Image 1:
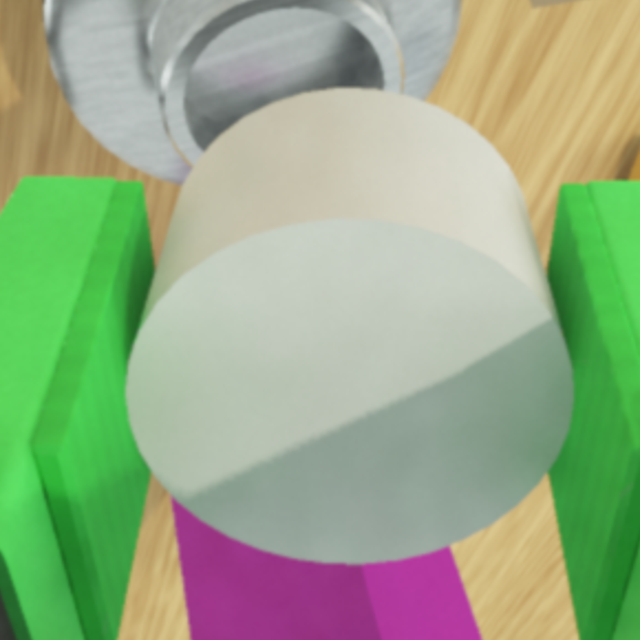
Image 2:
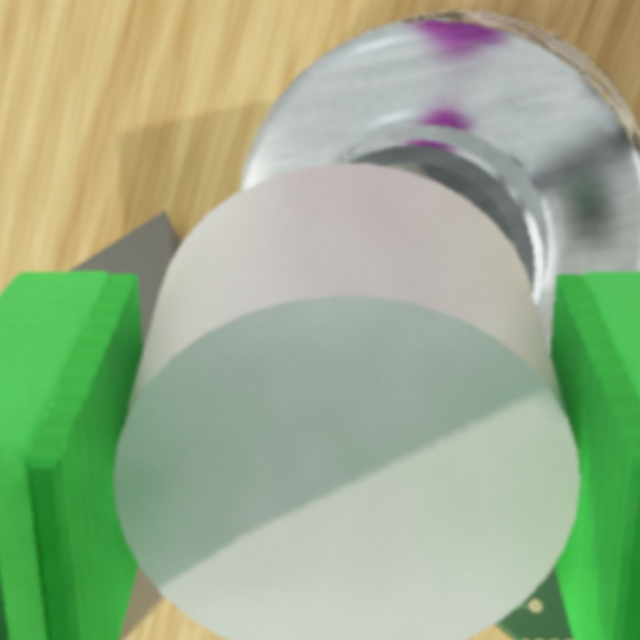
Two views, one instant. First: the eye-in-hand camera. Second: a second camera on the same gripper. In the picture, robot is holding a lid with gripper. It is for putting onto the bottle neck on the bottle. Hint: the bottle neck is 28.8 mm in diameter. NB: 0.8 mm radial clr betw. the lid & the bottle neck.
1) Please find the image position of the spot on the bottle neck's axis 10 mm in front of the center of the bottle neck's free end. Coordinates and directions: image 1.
(303, 151)
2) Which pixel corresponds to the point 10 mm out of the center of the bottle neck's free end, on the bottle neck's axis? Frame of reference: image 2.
(396, 290)
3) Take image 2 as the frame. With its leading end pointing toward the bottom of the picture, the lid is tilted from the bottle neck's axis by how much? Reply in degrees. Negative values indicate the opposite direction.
-12.1
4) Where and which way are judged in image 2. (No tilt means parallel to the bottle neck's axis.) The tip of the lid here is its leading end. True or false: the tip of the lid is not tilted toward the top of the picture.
False
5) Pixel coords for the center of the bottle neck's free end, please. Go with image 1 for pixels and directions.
(286, 99)
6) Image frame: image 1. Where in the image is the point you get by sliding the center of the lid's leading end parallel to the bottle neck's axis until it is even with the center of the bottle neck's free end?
(297, 100)
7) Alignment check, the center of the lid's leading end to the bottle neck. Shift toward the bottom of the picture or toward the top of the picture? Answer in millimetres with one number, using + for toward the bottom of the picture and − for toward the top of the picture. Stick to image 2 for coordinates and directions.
0.3
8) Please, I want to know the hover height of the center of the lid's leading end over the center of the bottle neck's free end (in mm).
26.4 mm
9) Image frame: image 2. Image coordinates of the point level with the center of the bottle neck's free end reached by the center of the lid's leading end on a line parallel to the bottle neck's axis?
(402, 262)
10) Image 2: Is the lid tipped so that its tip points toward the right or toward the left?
Its tip points toward the left.
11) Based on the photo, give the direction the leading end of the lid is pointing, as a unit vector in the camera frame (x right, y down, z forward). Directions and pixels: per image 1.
[-0.01, -0.54, 0.84]
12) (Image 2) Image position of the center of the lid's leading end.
(346, 336)
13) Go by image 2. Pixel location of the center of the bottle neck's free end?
(414, 265)
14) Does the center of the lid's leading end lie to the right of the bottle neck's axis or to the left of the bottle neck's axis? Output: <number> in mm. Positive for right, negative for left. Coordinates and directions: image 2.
-1.4
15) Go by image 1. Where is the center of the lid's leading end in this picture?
(351, 254)
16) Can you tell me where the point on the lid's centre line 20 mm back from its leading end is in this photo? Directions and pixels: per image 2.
(346, 470)
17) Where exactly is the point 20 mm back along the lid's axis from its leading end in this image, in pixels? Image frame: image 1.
(350, 383)
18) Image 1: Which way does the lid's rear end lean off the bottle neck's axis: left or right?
left
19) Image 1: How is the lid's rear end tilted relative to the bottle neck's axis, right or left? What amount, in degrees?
left, 10.4°
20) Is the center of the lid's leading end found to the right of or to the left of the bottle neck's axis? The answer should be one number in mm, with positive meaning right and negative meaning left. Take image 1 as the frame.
1.2
